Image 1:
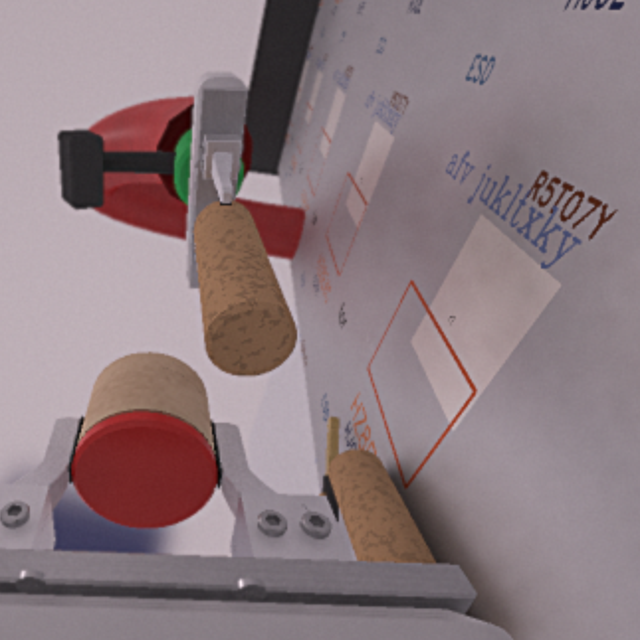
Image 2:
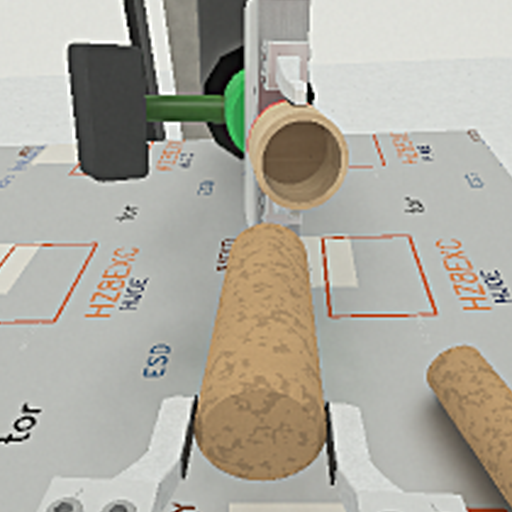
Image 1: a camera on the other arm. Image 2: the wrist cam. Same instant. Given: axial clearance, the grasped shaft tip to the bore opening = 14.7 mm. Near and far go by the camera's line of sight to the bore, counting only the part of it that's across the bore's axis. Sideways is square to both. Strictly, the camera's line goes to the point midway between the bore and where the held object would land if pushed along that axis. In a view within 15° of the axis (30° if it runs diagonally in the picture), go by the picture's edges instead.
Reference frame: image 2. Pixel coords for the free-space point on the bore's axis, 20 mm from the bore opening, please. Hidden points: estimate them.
(312, 178)

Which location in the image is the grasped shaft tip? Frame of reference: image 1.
(251, 344)

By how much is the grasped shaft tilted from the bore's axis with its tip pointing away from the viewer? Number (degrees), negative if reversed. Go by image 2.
3

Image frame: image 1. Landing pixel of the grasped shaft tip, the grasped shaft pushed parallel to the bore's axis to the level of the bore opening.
(259, 369)

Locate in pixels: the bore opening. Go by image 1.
(149, 403)

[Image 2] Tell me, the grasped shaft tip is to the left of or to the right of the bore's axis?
Left

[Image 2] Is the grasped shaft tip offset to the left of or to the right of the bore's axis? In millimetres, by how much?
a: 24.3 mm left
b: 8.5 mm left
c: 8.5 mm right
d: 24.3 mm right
a

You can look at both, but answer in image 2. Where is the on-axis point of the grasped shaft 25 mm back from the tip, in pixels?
(266, 289)

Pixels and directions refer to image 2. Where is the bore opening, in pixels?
(301, 163)

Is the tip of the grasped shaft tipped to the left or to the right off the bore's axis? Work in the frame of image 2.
Right

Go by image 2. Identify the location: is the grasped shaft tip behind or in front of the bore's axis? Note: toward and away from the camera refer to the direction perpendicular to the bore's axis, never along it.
Behind

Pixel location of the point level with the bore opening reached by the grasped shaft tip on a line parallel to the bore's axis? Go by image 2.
(263, 244)

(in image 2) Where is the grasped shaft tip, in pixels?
(268, 259)

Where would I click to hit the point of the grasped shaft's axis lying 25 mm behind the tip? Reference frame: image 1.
(241, 303)
